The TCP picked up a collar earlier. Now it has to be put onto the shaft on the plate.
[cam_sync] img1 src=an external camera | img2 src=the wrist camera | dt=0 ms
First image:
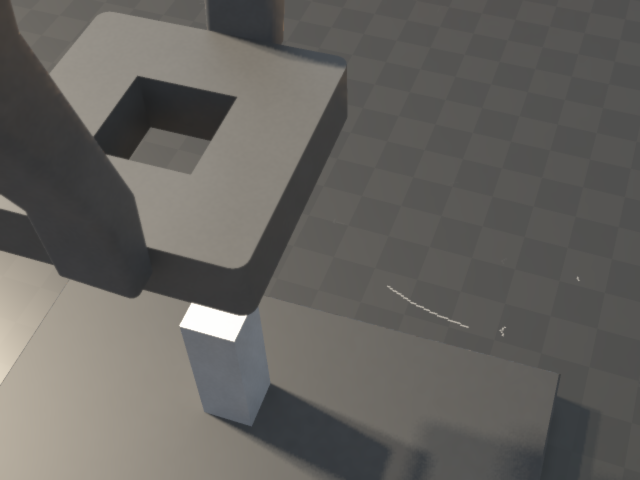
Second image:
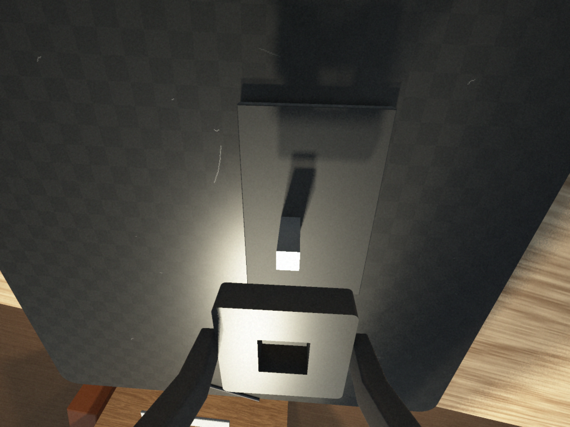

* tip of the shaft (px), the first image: [218, 310]
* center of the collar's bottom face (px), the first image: [174, 174]
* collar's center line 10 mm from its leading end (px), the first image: [165, 135]
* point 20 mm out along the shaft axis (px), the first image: [206, 255]
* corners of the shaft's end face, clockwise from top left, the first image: [203, 280], [256, 294], [234, 341], [179, 326]
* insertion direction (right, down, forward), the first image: [0.03, 0.64, 0.77]
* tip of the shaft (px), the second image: [287, 261]
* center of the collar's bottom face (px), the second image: [284, 329]
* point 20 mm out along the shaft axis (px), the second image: [286, 285]
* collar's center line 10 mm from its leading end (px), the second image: [283, 350]
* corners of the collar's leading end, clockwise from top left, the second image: [220, 281], [353, 288], [338, 369], [229, 363]
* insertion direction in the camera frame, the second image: [0.05, -0.48, 0.88]
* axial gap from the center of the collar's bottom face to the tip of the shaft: 44.8 mm
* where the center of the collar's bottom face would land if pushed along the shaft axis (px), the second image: [288, 264]
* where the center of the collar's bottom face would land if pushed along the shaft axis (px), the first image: [207, 309]
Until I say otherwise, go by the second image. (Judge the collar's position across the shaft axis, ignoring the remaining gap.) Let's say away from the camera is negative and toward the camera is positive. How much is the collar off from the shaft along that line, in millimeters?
-2.5 mm
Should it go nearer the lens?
Yes
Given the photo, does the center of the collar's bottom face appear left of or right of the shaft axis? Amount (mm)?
right, 0.8 mm
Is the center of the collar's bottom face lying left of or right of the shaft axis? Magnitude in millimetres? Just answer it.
right, 0.8 mm
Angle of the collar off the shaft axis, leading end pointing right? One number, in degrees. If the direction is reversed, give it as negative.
0
